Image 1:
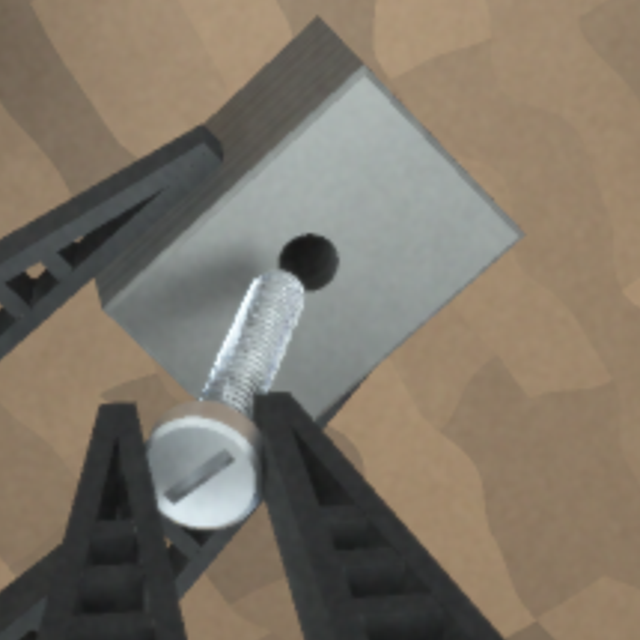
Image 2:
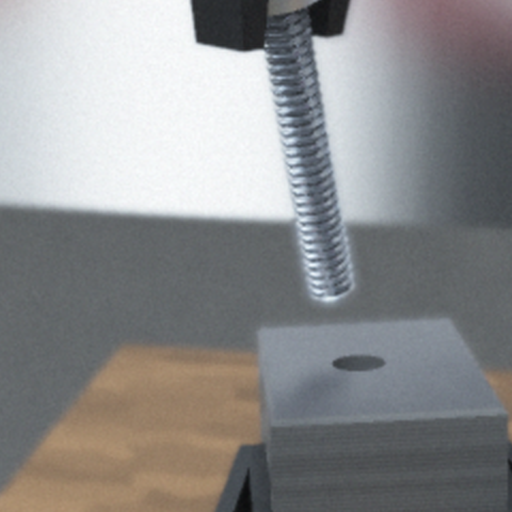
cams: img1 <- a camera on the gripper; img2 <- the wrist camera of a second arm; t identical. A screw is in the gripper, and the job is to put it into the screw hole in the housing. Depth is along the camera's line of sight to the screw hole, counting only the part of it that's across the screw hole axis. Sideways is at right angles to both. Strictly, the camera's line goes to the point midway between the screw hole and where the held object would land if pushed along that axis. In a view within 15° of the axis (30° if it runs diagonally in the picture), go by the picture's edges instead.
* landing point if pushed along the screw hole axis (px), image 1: (263,263)
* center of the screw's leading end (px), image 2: (331,290)

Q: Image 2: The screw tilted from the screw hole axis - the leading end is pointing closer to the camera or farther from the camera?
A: farther

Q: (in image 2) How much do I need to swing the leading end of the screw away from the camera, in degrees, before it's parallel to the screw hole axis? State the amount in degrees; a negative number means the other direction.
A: -18
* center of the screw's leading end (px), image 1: (278,294)
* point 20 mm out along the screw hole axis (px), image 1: (341,321)
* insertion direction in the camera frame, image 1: [0.01, -0.35, 0.94]
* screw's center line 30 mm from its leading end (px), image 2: (290,62)
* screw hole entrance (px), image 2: (358,363)
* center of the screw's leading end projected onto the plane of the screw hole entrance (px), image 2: (333,373)

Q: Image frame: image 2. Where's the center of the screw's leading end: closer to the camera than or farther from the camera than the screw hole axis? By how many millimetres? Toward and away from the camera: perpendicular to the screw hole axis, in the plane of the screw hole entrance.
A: closer, 4 mm
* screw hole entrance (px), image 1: (308,263)
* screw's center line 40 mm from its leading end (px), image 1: (203,467)

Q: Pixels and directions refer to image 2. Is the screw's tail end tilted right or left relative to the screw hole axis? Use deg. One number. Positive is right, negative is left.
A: -7
